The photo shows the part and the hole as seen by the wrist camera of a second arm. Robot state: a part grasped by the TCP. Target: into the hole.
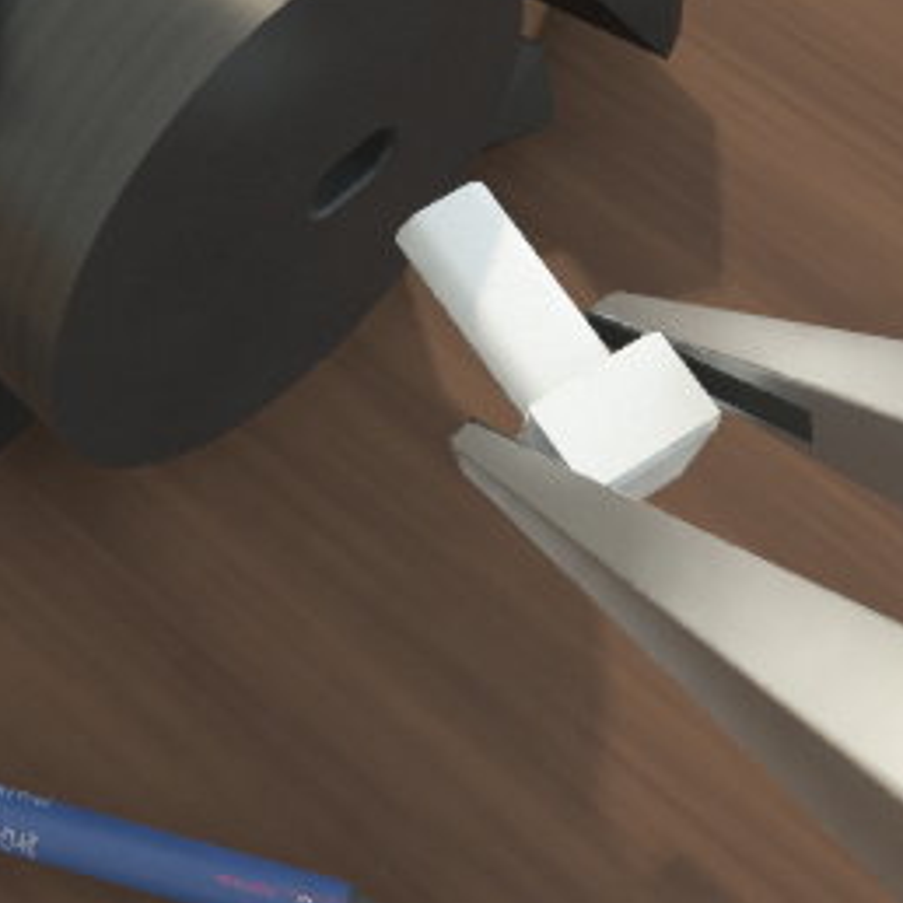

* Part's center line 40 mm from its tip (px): [605, 437]
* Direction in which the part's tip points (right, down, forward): [-0.54, -0.81, 0.22]
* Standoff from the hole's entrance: 15.3 mm
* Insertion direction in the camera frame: [-0.69, -0.67, 0.26]
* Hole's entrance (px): [352, 173]
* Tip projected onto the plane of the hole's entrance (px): [363, 147]
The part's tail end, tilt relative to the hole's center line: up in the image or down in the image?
Down
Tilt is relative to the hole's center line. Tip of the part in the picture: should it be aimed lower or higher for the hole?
lower
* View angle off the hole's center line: 66.3°
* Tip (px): [439, 212]
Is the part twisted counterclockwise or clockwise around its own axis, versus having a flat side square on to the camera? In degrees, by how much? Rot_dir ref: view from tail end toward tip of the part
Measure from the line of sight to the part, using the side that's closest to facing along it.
Clockwise, 22.1°
